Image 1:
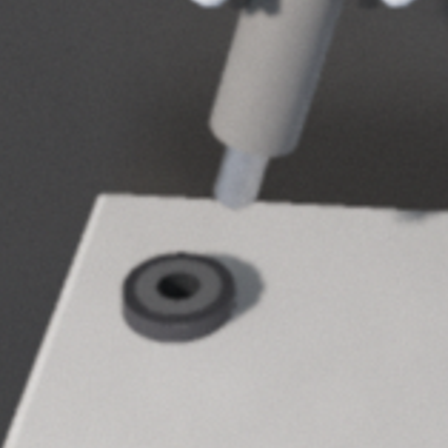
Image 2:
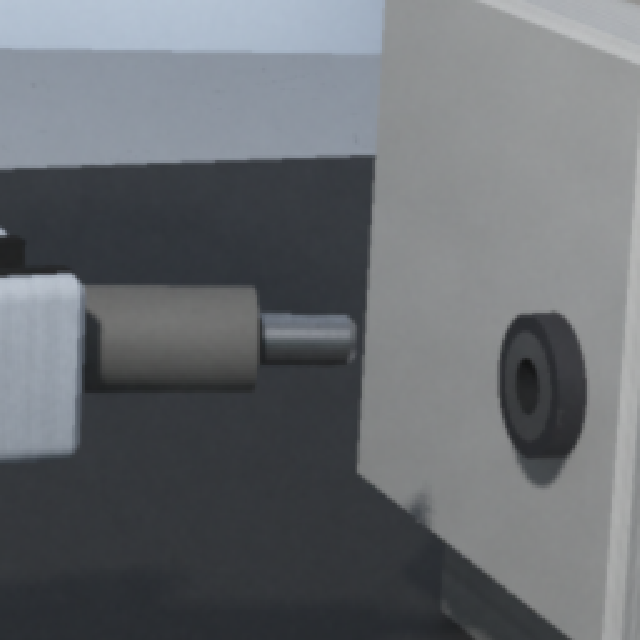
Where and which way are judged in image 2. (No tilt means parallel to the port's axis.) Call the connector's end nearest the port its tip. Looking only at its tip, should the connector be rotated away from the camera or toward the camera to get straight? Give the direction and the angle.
Away from the camera, 13°
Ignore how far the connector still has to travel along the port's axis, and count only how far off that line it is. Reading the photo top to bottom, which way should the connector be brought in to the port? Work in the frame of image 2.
Toward the bottom
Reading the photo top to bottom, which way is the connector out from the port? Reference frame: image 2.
Toward the top
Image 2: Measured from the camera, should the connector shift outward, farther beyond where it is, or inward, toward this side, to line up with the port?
Inward
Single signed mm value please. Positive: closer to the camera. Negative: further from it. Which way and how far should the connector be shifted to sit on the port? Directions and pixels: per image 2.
6.1
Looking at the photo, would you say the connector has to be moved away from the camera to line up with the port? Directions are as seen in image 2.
No
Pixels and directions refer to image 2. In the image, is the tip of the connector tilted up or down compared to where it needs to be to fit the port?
down
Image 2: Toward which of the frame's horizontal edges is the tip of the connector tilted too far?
Toward the bottom edge
